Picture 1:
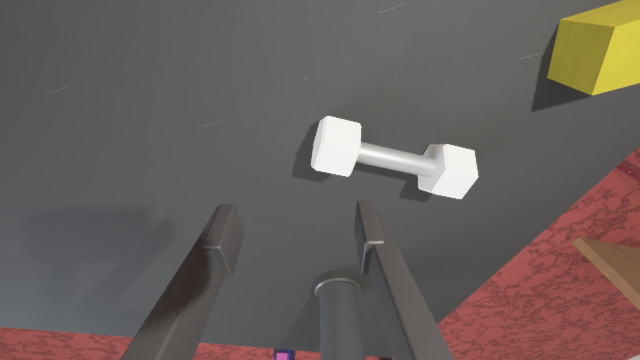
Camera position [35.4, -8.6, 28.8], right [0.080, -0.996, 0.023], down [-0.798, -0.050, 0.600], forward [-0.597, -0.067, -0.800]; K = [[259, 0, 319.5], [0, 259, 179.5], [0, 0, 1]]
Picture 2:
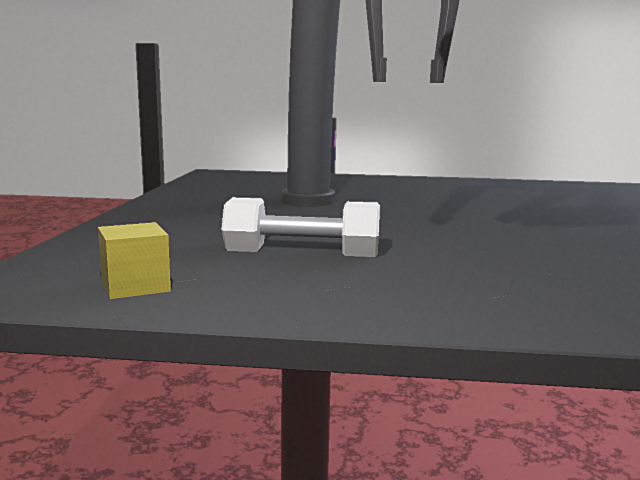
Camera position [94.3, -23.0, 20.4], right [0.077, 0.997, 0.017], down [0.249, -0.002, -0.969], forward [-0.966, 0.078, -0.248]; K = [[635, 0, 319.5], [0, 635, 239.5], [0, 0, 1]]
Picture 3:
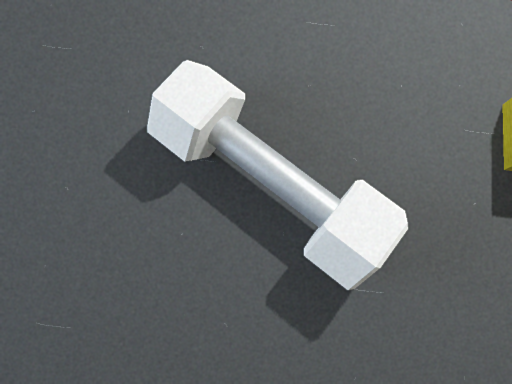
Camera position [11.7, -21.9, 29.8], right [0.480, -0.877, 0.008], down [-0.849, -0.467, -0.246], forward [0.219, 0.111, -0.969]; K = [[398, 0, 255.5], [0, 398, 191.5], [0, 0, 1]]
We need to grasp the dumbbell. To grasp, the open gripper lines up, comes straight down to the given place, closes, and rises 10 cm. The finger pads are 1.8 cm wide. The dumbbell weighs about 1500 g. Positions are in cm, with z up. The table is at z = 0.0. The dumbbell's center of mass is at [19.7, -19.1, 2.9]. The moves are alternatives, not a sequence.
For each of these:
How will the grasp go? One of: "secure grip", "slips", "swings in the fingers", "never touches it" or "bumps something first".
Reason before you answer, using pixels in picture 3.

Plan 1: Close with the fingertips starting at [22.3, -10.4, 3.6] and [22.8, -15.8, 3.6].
Open fingertips: [185, 83] and [253, 110]
Their height above the table: 3.6 cm
Way in: a finger hits the dumbbell at [171, 78].
Answer: bumps something first

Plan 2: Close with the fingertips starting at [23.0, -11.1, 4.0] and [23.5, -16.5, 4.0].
Open fingertips: [197, 77] and [266, 104]
Their height above the table: 4.0 cm
Way in: a finger hits the dumbbell at [178, 71].
Answer: bumps something first
